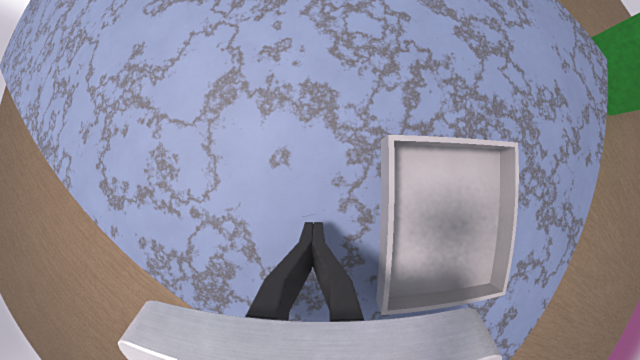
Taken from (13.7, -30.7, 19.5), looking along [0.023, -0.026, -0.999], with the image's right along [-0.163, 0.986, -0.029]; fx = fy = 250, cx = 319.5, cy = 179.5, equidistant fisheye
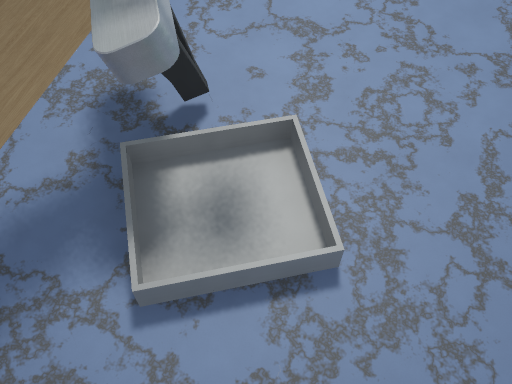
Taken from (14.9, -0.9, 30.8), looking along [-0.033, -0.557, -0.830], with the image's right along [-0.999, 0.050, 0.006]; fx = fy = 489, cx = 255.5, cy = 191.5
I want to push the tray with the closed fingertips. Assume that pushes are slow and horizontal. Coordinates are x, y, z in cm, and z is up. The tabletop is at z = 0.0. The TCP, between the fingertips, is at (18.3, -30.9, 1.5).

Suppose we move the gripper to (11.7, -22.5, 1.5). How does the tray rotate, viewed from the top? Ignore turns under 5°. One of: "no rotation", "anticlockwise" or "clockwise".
clockwise

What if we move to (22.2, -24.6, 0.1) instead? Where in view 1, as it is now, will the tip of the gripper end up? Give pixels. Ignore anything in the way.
(381, 285)
